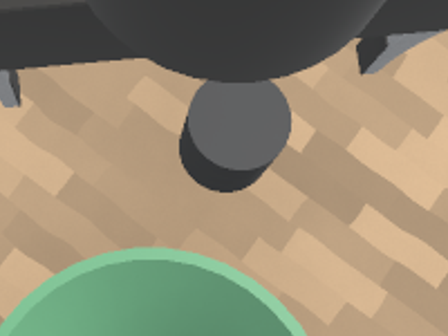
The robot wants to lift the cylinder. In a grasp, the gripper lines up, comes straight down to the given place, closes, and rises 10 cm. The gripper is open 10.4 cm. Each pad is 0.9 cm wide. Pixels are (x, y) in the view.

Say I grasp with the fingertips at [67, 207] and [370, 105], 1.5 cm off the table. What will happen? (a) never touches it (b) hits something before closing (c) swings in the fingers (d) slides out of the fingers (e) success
e
